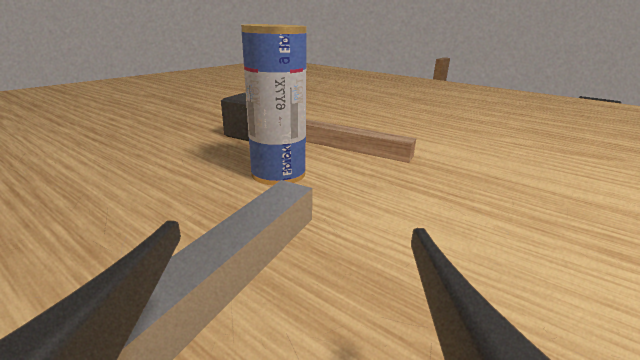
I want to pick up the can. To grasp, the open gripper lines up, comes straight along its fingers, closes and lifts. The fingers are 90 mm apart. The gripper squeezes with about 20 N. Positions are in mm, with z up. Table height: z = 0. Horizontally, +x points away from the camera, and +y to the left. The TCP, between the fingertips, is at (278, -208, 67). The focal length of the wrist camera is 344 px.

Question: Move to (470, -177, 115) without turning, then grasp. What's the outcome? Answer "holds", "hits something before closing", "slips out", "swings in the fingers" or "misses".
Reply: holds

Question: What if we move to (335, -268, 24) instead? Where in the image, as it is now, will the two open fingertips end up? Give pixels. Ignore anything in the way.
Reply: (327, 237) and (479, 241)

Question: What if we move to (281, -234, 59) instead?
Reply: (248, 242) and (470, 249)

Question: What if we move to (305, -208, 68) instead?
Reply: (200, 195) and (398, 200)

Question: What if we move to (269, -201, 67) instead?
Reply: (150, 243) and (397, 251)
